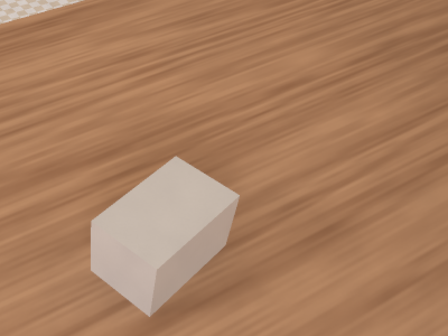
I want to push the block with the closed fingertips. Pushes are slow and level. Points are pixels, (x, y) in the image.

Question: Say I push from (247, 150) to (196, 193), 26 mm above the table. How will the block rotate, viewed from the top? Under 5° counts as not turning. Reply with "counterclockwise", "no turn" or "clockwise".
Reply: no turn
